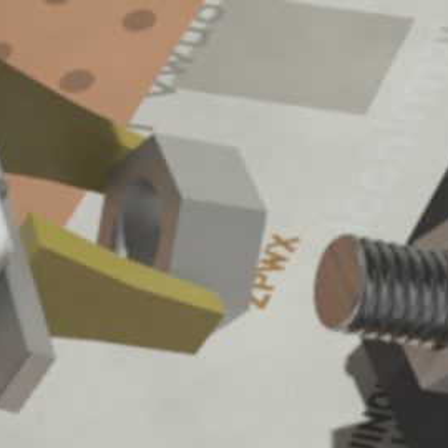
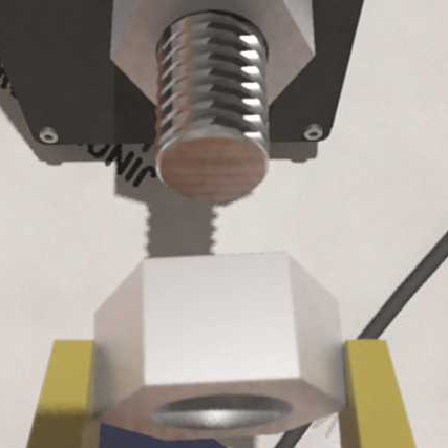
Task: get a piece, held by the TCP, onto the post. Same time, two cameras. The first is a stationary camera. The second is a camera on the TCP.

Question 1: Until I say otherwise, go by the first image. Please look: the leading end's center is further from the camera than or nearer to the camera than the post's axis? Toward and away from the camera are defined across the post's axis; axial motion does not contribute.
nearer
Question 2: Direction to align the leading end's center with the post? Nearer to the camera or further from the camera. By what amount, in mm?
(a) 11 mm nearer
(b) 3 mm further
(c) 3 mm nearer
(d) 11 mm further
b
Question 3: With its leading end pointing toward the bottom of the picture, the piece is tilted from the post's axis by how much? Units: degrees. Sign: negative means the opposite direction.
-2
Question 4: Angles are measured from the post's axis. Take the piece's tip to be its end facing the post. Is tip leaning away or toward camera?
away
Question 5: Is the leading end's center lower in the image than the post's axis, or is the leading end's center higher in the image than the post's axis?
higher
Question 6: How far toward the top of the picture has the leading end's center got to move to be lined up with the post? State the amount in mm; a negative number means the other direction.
-4
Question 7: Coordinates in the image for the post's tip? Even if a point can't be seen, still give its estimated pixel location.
[335, 282]
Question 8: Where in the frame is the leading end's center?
[220, 245]
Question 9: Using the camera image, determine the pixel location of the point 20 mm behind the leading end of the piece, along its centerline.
[137, 233]
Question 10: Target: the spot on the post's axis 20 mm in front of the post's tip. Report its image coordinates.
[258, 268]
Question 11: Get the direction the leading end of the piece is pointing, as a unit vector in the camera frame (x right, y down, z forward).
[0.77, 0.07, 0.63]
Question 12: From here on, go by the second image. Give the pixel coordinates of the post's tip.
[212, 171]
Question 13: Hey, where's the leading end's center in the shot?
[215, 305]
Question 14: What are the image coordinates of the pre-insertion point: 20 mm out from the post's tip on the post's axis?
[212, 259]
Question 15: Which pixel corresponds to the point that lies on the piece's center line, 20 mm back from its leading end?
[221, 411]
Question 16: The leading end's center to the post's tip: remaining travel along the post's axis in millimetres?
32 mm
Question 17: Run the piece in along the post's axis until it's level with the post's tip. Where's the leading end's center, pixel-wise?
[215, 156]
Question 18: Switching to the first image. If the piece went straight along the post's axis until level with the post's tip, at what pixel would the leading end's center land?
[345, 267]
